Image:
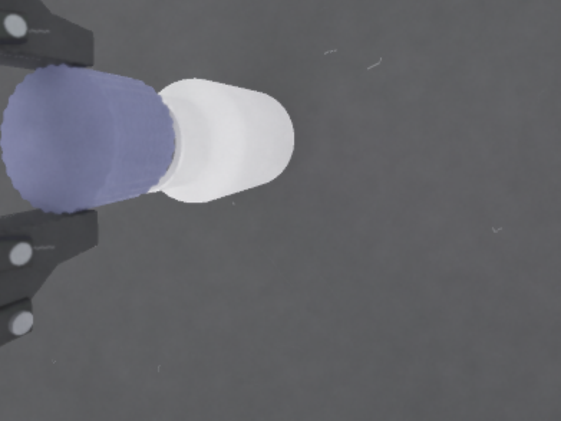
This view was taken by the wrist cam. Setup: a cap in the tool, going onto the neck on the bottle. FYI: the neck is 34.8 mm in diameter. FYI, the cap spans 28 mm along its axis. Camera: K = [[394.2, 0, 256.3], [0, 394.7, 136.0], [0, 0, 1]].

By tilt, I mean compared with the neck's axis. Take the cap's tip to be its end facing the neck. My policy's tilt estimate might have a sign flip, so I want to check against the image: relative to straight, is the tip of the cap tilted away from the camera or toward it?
The tip is tilted away from the camera.

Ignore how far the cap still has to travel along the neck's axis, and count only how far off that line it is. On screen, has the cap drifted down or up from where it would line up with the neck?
Up

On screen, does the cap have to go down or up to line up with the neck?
Down

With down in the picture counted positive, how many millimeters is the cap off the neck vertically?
-1.9 mm

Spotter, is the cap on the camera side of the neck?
No

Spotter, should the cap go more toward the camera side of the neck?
Yes
